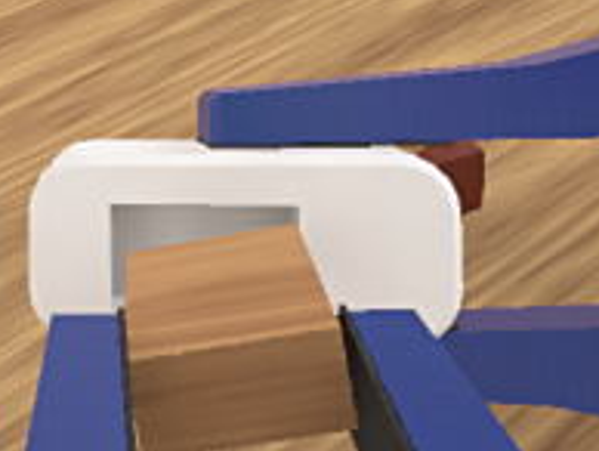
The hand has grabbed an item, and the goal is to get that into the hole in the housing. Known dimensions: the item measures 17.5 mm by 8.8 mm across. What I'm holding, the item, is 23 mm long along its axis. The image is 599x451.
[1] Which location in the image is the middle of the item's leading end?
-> (219, 278)
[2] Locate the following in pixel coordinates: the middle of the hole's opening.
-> (204, 258)
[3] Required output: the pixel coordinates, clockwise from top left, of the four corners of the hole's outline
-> (109, 204), (298, 204), (300, 313), (110, 311)
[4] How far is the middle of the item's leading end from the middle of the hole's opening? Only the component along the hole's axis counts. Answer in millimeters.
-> Can't tell exactly when looking along the axis: about 0 to 11 mm. A look from the side would help.
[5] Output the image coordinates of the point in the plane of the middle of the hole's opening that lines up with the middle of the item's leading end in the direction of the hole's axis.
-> (216, 269)
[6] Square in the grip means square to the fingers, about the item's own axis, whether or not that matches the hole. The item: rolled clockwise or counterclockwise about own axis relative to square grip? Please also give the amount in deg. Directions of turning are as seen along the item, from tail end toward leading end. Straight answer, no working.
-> counterclockwise, 11°
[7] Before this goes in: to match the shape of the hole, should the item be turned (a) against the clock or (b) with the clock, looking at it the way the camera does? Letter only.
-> b
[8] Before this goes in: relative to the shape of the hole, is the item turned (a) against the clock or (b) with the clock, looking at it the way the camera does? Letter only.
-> a
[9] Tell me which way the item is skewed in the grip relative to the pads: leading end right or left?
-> right
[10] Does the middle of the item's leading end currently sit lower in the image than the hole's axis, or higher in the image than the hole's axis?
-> lower
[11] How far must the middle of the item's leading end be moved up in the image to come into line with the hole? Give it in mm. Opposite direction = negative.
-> 1
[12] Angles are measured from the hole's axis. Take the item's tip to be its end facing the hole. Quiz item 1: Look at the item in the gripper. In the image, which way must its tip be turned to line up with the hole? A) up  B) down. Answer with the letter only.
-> B
